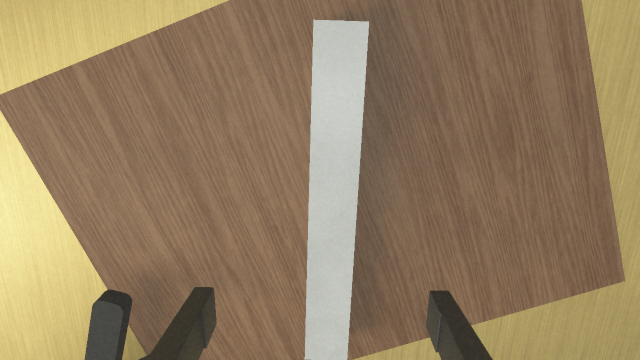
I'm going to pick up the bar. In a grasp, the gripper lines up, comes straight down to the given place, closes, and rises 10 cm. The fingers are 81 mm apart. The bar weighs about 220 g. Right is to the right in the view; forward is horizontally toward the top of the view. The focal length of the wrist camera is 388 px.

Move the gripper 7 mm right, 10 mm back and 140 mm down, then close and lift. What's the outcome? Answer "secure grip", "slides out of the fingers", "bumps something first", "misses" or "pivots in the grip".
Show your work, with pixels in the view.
Open fingertips: (277, 202) and (387, 204)
Their height above the table: 5 mm
Way in: clear.
The fingers overlap it by 27 mm from their tips.
Width at the pads: 31 mm
Once gripped, the pads press on it head-on.
Weight: about 220 g
Center of mass: (332, 204), 3 mm horizontally from the middle of where it's gripped
The pads can hold that.
Answer: secure grip

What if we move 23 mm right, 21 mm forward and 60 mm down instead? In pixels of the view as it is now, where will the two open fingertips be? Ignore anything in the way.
(289, 200) and (447, 202)

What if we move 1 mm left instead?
(212, 305) and (424, 308)

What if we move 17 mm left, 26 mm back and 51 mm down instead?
(213, 290) and (366, 292)

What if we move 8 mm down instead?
(220, 293) and (422, 296)

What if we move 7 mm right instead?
(233, 305) and (446, 308)

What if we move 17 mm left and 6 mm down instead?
(177, 295) and (381, 299)

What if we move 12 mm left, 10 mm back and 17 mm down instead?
(199, 301) and (387, 304)
